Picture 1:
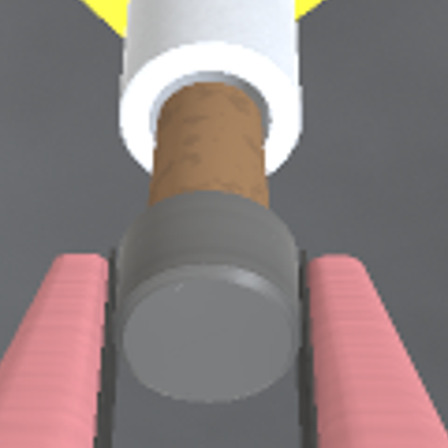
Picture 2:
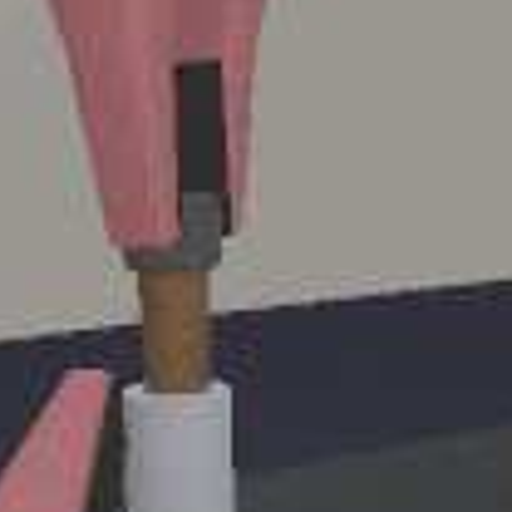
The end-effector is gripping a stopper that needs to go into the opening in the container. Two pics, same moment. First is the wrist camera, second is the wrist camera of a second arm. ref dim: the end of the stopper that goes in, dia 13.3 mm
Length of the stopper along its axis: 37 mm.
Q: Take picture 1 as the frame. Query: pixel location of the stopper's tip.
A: [209, 125]

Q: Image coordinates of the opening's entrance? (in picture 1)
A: [210, 121]

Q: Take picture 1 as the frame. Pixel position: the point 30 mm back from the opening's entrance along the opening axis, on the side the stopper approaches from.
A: [208, 295]

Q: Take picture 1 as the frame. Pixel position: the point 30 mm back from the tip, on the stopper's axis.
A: [207, 298]

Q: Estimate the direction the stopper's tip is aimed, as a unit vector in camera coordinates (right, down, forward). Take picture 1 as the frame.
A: [0.01, -0.66, 0.75]

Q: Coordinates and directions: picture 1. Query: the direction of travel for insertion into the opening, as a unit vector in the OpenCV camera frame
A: [0.01, -0.66, 0.75]

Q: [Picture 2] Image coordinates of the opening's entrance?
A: [176, 388]

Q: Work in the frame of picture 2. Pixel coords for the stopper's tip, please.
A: [177, 388]

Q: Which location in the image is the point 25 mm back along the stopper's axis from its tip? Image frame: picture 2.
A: [172, 258]

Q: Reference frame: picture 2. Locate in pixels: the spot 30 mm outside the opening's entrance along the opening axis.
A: [171, 233]

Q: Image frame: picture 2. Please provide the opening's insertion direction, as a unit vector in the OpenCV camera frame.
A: [0.01, 0.98, 0.21]

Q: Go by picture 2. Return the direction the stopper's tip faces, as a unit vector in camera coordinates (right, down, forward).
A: [0.02, 0.98, 0.21]

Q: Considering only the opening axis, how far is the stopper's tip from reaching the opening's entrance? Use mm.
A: 0.2 mm

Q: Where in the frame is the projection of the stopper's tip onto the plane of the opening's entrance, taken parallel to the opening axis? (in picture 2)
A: [177, 389]

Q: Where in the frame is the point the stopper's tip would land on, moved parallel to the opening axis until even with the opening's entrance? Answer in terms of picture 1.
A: [209, 124]
